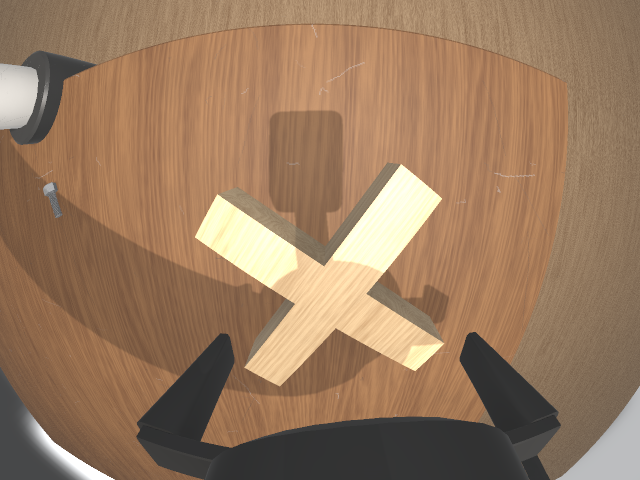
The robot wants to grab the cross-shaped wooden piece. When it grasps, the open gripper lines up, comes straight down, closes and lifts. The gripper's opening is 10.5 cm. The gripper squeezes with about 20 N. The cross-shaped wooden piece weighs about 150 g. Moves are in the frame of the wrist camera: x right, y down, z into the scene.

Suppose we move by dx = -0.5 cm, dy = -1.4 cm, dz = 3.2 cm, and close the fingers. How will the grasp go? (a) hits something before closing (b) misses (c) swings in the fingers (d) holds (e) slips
b
